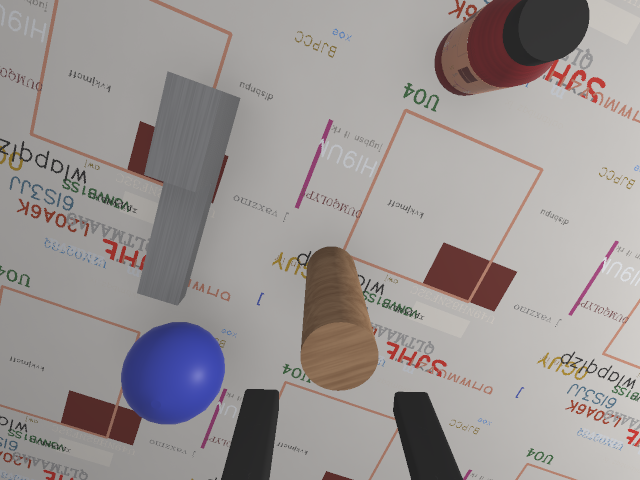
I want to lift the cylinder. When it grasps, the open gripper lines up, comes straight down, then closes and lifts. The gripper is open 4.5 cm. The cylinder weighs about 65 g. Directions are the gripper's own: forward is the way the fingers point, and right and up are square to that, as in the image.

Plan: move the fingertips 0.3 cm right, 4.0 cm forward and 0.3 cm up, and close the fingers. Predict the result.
It's held firmly, and lifts cleanly.

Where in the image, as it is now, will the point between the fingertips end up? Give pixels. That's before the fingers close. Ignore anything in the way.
(339, 339)

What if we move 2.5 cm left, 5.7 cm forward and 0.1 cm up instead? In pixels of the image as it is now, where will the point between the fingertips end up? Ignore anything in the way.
(285, 325)

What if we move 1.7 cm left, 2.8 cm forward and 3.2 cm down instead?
(296, 416)

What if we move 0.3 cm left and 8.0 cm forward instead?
(324, 309)

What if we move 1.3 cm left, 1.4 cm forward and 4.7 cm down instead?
(303, 466)

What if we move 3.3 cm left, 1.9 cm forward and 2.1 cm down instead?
(260, 410)

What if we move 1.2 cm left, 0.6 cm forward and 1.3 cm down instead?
(304, 419)

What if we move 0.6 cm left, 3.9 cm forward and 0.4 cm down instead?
(320, 353)

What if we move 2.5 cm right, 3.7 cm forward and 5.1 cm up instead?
(392, 250)
